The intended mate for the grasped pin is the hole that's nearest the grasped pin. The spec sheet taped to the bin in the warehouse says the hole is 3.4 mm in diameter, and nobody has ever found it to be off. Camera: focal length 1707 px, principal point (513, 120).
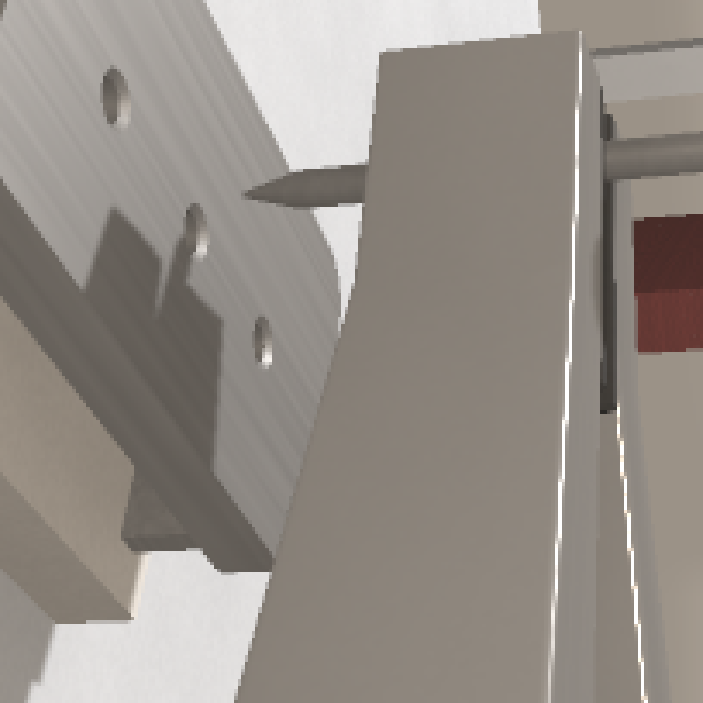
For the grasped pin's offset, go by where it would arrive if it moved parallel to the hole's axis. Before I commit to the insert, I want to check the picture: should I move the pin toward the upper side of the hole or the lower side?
Move it toward the lower side in the picture.
